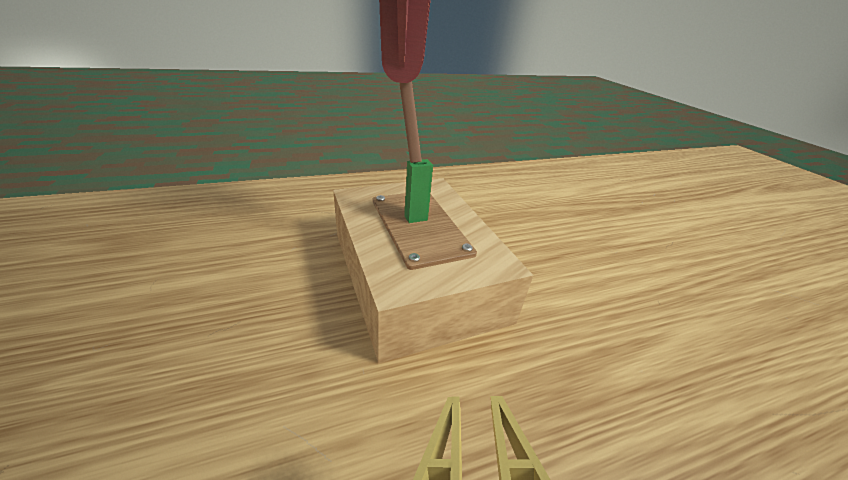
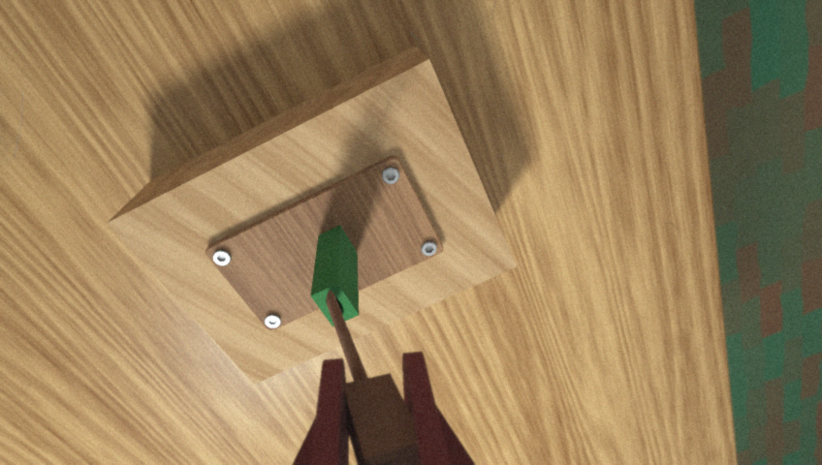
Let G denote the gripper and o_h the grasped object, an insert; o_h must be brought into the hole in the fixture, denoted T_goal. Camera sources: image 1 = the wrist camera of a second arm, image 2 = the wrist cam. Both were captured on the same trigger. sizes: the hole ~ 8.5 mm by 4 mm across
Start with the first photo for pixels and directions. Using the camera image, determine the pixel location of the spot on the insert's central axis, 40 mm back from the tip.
(407, 94)
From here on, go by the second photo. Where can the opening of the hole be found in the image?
(335, 305)
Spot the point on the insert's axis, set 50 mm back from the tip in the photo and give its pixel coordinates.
(363, 385)
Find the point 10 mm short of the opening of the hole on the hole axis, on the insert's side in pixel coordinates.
(334, 325)
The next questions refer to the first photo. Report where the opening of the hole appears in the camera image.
(420, 163)
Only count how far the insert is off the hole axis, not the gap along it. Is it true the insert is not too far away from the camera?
Yes
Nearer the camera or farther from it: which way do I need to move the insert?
Farther from it.
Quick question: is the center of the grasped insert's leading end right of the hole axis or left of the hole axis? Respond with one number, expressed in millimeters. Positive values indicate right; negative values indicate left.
-2.7
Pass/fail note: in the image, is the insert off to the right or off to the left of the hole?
Off to the left
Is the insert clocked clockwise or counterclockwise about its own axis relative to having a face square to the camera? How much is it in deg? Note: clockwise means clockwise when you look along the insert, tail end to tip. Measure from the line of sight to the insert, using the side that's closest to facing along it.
Unclear from this view: somewhere between 33° clockwise and 7° counterclockwise. I'd look again from closer, or from another side.
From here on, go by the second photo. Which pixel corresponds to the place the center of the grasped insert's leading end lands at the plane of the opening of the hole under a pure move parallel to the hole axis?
(331, 299)
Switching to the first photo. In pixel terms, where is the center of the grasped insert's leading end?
(415, 162)
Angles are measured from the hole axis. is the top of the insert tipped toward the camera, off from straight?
no
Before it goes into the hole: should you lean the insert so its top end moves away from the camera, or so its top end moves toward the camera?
toward
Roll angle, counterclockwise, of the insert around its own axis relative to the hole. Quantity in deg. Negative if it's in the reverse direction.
-24
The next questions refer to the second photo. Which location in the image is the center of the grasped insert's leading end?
(330, 300)
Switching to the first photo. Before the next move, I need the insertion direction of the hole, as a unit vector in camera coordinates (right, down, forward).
[-0.08, 0.81, 0.59]
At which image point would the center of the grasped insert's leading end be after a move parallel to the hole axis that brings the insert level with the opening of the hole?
(415, 163)
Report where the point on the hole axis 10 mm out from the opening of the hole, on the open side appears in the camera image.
(421, 148)
